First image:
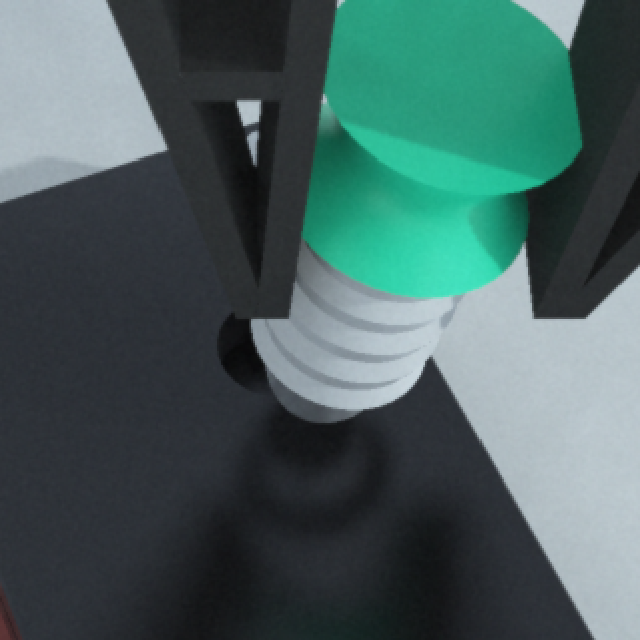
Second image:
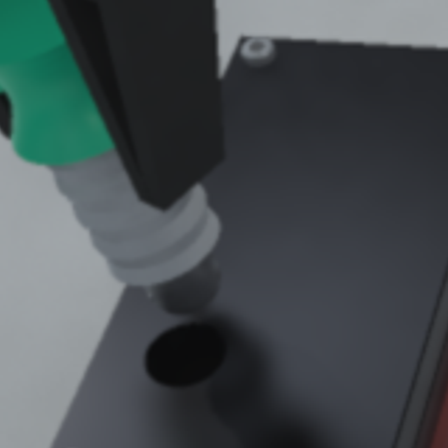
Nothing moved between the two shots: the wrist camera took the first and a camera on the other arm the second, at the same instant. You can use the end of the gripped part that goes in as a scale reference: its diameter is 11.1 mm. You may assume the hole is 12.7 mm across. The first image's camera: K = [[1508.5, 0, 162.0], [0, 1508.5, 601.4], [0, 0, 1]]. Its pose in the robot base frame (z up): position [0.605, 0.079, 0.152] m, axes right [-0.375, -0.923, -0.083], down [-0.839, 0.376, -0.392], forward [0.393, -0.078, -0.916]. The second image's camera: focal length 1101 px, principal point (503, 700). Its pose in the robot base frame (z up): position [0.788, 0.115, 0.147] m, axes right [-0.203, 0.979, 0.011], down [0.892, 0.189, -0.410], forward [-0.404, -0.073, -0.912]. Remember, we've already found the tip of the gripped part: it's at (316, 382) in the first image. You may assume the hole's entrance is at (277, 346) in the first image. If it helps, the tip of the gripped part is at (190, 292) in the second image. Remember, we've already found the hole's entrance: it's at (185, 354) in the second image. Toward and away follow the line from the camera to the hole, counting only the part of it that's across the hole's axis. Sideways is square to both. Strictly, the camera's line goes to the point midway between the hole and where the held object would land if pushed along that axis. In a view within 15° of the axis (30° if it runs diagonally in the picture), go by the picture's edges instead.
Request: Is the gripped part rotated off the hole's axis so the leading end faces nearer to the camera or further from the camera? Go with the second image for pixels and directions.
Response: Nearer
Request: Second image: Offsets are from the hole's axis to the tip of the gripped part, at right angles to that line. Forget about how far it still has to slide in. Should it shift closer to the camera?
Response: Yes
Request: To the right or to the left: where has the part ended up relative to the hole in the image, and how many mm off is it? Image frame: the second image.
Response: To the right, 4.6 mm
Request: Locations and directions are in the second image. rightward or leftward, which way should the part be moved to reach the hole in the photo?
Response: leftward
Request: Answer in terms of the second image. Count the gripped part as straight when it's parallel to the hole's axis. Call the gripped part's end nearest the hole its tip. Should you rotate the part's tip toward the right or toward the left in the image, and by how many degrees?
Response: Toward the left, 5°
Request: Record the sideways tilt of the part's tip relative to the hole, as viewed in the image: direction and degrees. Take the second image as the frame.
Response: Right, 5°
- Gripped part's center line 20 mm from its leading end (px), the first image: (374, 257)
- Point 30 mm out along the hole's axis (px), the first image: (302, 144)
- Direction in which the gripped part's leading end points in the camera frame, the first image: [-0.16, 0.42, 0.89]
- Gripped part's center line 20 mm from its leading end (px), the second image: (123, 172)
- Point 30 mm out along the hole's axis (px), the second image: (103, 185)
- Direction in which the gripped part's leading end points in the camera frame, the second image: [0.21, 0.49, 0.84]
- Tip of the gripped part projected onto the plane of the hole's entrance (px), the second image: (199, 313)
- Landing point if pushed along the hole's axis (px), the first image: (312, 406)
